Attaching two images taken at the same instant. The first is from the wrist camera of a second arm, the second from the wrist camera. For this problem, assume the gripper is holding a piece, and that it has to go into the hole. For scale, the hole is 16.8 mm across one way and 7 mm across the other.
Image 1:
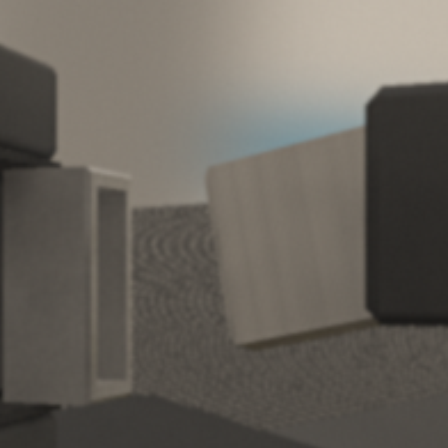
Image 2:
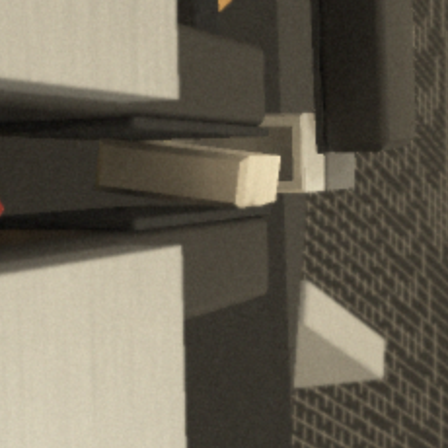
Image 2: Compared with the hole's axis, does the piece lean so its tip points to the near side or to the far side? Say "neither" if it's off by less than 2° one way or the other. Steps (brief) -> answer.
If it were straight, the piece would be seen about 23° from end-on
It's seen about 11° from end-on
Its tail end leans 23 - 11 = 12° to the near side, so its tip points to the far side
Final answer: Far side
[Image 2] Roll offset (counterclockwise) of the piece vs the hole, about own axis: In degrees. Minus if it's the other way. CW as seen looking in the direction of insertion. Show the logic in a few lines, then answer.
Across its tip, its midline runs from [214, 186] to [218, 153]
Matched to the hole, that would run from [216, 186] to [216, 153]
So it's rolled about 8° clockwise
Final answer: -8
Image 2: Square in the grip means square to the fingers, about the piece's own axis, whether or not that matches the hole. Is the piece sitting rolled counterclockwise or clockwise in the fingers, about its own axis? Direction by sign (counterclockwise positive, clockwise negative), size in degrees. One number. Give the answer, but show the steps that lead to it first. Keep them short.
Across its tip, its midline runs from [214, 186] to [218, 153]
Square in the fingers, that would run from [216, 186] to [216, 153]
So it's rolled about 8° clockwise
Final answer: -8
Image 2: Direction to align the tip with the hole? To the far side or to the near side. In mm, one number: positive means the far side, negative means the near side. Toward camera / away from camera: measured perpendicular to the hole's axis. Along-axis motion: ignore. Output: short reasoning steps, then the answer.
Image 2: tip at [216, 170], hole at [230, 154]
Image 1: tip at [224, 261], hole at [112, 285]
Let g be the gap along the axis, d the offset away from image 2's camera, and s the offset downward in image 2
s ≈ 1.9 mm
In image 2 it looks 1.7 mm out along the axis: 0.39 g + 0.92 d - 0.02 s = 1.7
In image 1 it looks 9.5 mm out along the axis: 0.93 g + 0.38 s = 9.5
Solving: g = 9.4 mm, d = -2.1 mm
Final answer: 2.1
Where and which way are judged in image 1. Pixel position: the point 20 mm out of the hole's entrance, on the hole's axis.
[346, 285]
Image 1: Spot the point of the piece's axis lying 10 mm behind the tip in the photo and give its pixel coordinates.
[341, 234]
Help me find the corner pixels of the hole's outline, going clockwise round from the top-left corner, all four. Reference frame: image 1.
[96, 185], [127, 190], [127, 380], [96, 386]
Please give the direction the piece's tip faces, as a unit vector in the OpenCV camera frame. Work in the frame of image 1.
[-0.88, 0.21, 0.43]
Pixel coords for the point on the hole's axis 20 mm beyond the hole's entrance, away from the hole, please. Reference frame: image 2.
[161, 154]
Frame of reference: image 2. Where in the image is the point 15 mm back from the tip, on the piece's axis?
[189, 172]
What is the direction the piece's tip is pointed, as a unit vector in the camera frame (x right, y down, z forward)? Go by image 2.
[0.18, -0.04, 0.98]
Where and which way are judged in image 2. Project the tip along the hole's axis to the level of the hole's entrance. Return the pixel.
[245, 169]
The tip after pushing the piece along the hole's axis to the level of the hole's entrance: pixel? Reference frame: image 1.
[120, 262]
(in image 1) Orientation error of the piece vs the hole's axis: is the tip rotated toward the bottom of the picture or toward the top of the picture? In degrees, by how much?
12° down
